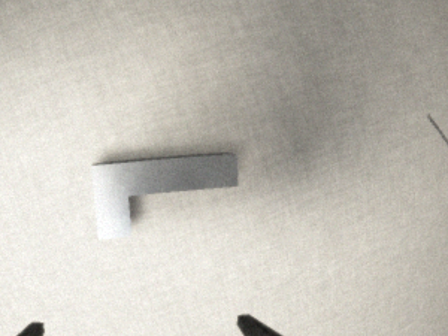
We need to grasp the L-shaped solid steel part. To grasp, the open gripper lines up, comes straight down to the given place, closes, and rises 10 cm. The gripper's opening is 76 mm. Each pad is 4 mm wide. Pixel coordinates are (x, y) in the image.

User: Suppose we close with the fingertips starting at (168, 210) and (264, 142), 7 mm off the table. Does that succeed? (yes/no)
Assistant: no
